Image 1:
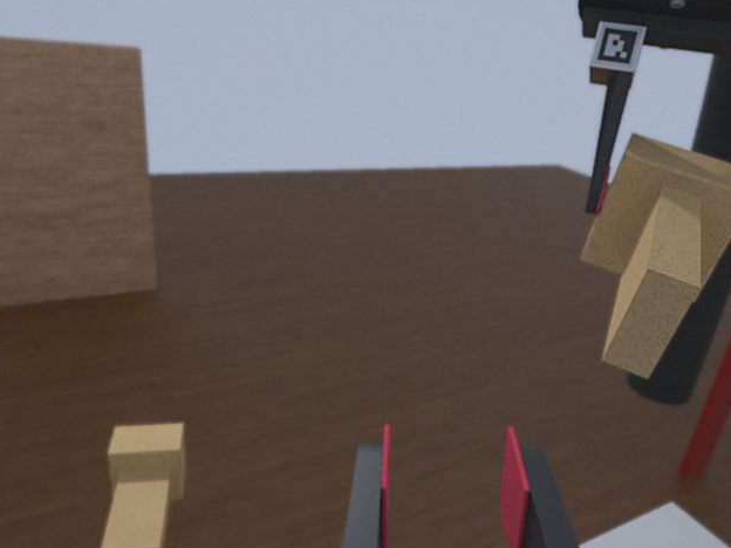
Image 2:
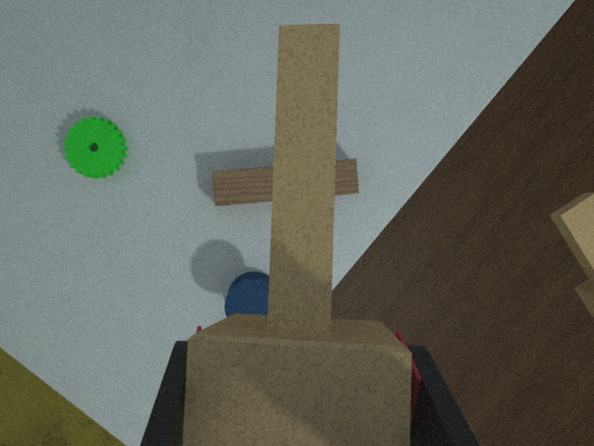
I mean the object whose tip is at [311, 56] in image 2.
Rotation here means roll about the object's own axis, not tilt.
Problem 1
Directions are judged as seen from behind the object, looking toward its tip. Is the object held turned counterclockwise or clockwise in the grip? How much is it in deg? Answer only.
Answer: 8 deg counterclockwise
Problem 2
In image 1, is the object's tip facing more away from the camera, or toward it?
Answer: toward
